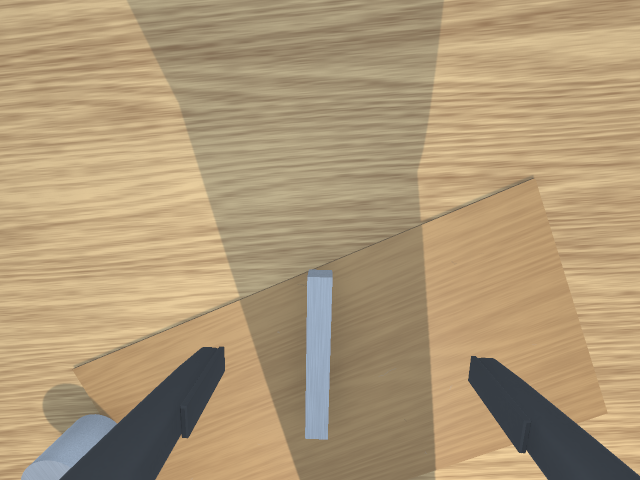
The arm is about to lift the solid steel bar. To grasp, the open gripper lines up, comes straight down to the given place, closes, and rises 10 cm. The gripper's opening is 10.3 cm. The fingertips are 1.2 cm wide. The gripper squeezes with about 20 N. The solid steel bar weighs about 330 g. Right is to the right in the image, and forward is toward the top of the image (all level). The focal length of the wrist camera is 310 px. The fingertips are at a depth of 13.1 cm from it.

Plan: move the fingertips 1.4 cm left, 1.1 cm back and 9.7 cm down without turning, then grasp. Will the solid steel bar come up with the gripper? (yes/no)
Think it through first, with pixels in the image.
Open fingertips: (250, 298) and (389, 303)
Their height above the table: 0.8 cm
Way in: clear.
The fingers overlap it by 1.1 cm from their tips.
Width at the pads: 1.7 cm
Once gripped, the pads press on it head-on.
Weight: about 330 g
Center of mass: (318, 355), 4.3 cm horizontally from the middle of where it's gripped
The pads can hold that.
Answer: yes

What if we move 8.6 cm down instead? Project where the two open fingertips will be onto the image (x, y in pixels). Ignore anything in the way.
(265, 289) and (413, 294)

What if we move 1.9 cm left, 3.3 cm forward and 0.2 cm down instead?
(177, 282) and (427, 291)
